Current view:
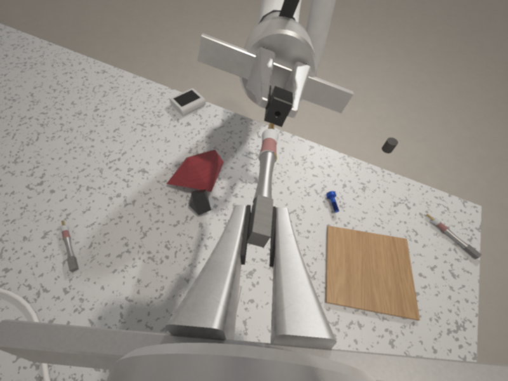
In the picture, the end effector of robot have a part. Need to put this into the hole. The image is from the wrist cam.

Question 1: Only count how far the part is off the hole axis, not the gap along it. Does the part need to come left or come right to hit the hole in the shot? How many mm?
Right, 3.3 mm

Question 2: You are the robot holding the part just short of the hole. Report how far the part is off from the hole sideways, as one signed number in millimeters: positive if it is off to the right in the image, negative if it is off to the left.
-3.3 mm
